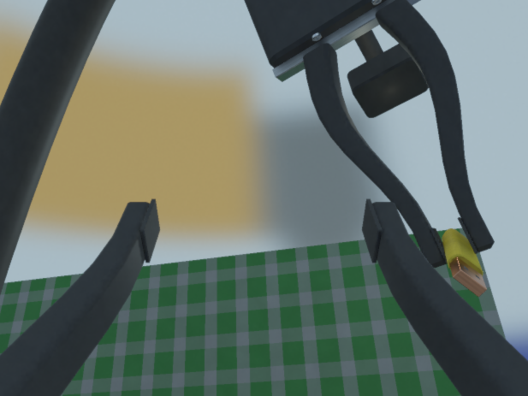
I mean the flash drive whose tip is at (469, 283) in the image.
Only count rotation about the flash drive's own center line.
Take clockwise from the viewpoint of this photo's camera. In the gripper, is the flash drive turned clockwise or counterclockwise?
counterclockwise
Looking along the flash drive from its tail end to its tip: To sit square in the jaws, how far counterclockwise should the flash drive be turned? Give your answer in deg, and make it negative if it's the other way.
+25.6
